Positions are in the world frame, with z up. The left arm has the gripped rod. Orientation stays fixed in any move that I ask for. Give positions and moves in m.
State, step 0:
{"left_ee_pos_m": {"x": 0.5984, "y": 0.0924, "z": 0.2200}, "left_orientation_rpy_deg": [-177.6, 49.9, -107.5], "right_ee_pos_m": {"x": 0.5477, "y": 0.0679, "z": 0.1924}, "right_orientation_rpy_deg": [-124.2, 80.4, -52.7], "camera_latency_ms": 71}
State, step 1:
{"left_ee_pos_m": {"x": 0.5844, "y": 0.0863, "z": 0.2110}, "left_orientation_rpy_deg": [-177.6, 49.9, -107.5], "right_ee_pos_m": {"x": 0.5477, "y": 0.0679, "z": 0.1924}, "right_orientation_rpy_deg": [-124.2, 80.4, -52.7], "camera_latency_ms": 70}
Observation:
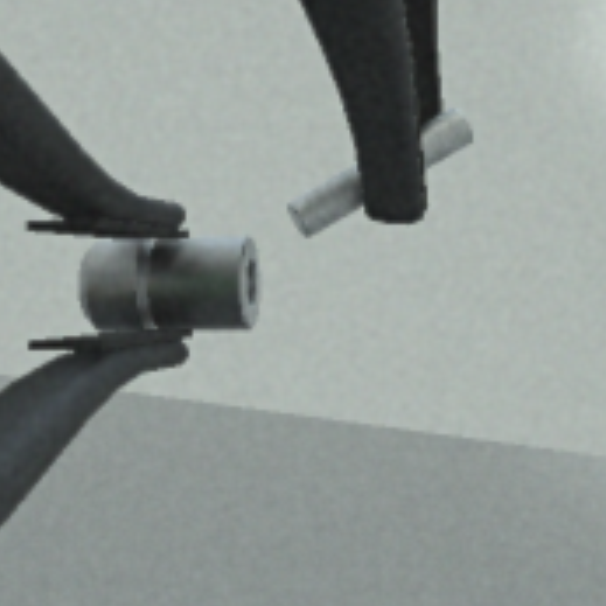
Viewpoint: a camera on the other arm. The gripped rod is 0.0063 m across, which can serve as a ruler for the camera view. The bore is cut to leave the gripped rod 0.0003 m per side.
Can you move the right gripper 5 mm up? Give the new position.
{"x": 0.5477, "y": 0.0679, "z": 0.1974}
